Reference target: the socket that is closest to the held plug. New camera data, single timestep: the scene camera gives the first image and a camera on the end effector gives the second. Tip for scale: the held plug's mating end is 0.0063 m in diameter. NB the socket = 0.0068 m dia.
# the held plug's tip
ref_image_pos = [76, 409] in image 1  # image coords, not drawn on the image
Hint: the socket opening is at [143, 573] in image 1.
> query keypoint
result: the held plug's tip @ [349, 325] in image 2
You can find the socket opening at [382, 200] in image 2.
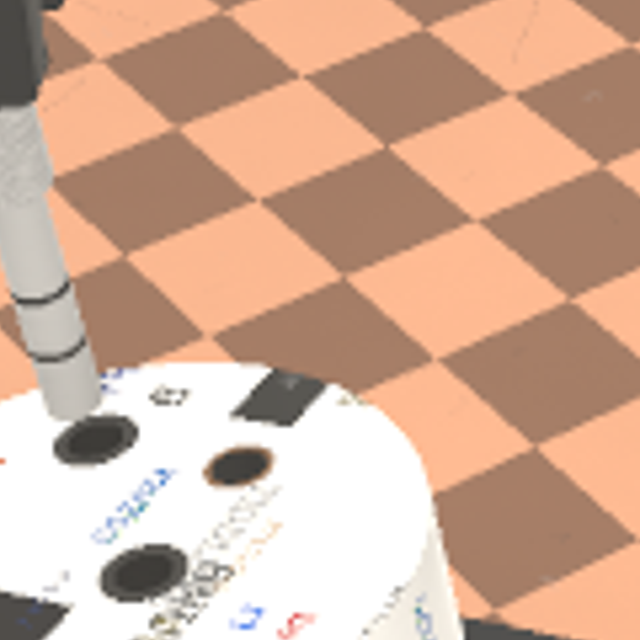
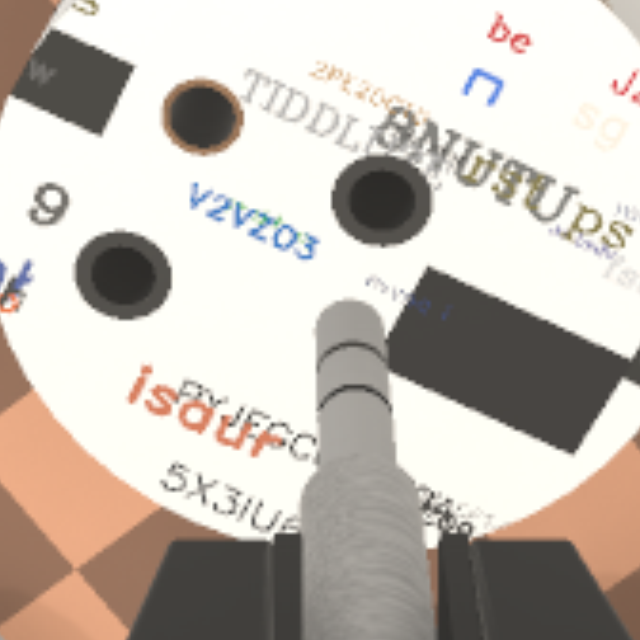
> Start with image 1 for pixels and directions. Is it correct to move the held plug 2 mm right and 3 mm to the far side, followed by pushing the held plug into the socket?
Not yet. That move goes the wrong way. Tilt the held plug's back end 5° to the far side, pivoting on its tip. Shift the held plug 2 mm right and 3 mm to the near side. Then push it straight in.
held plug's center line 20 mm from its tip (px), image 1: [32, 261]
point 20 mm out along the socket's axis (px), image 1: [101, 425]
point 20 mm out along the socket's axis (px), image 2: [374, 293]
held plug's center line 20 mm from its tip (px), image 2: [356, 439]
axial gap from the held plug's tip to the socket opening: 21 mm
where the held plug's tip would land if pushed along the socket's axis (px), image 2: [359, 225]
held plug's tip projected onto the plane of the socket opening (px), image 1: [121, 563]
